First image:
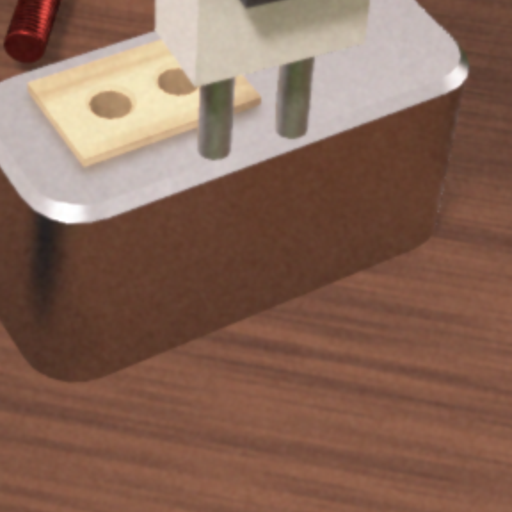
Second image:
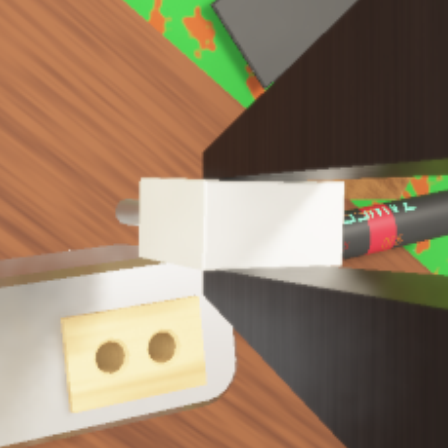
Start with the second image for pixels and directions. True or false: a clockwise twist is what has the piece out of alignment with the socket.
True
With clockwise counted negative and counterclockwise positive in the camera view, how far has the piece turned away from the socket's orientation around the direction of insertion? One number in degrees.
-6°
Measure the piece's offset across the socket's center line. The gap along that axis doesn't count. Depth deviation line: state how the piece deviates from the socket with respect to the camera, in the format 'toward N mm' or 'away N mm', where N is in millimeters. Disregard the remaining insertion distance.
toward 9.0 mm
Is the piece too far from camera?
No
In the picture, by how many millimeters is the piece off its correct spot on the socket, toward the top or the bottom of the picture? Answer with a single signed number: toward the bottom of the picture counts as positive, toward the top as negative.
-28.0 mm
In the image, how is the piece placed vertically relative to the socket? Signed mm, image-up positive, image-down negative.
+28.0 mm
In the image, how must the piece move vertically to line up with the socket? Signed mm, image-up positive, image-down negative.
-28.0 mm
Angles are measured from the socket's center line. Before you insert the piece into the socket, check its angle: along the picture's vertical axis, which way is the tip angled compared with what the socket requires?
Up
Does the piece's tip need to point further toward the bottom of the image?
Yes
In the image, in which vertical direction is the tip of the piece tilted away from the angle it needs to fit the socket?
Up
